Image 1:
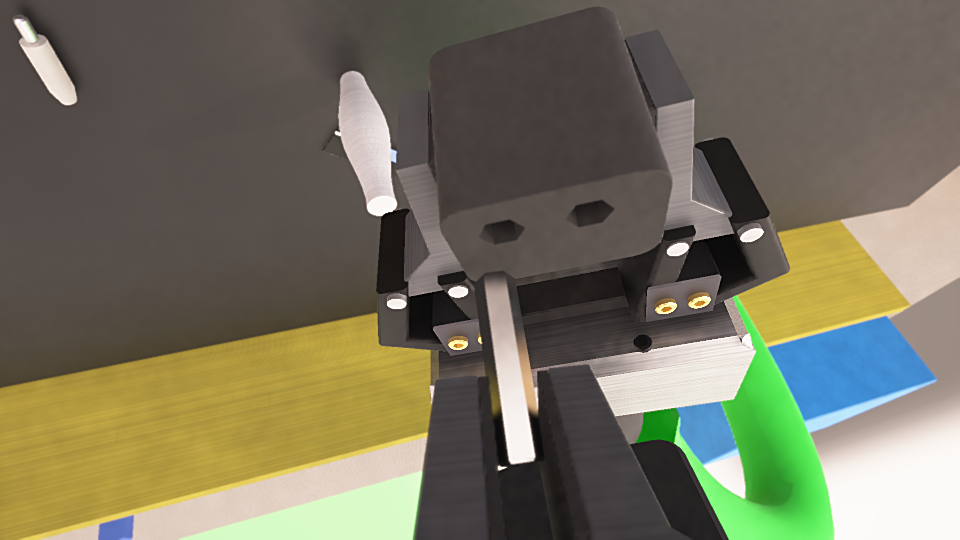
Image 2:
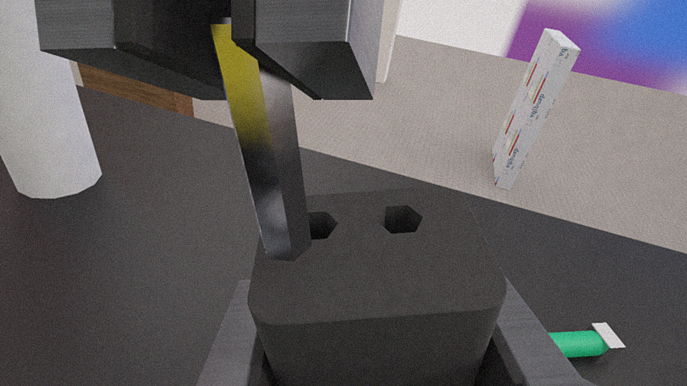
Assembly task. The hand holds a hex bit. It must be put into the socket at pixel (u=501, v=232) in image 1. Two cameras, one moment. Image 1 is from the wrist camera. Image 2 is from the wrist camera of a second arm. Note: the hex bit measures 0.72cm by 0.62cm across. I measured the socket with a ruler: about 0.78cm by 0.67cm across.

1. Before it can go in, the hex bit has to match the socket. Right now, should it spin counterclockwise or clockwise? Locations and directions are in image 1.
counterclockwise
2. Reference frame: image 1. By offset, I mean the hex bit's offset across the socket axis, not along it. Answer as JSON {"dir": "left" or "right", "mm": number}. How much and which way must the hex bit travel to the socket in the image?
{"dir": "right", "mm": 2.3}
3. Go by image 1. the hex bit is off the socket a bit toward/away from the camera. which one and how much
away, 8.5 mm
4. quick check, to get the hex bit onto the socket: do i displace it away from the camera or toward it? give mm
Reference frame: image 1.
toward the camera, 8.5 mm
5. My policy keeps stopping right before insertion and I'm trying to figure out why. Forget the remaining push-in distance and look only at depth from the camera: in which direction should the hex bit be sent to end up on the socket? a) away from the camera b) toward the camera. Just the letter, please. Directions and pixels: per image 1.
b
